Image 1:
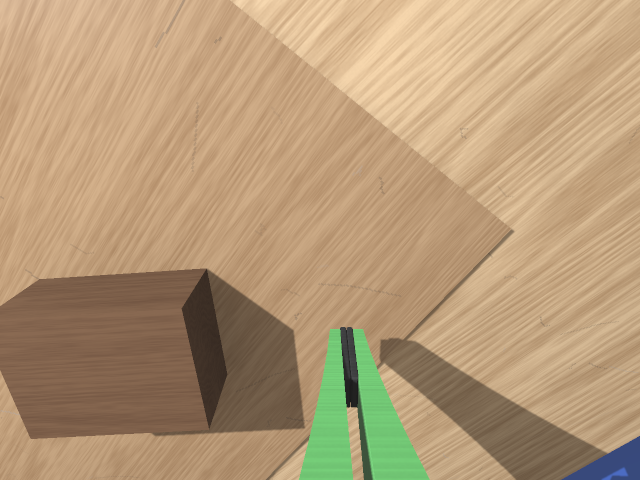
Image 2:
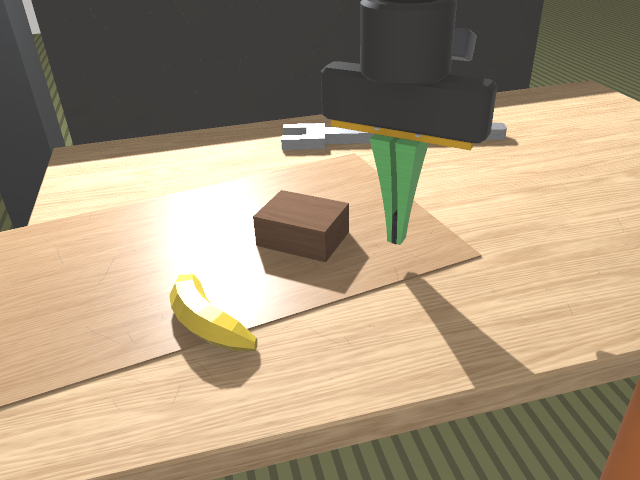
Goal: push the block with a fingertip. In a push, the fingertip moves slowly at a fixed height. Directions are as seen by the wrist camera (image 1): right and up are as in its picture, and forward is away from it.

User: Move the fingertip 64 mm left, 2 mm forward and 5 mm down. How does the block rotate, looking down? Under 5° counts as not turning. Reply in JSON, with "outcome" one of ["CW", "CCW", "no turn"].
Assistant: {"outcome": "no turn"}

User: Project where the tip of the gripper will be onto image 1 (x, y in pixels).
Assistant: [187, 351]

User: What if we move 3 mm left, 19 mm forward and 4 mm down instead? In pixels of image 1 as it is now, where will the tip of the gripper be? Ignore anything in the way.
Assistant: [336, 337]

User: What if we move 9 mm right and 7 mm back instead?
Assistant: [369, 344]

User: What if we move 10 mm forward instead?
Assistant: [344, 334]
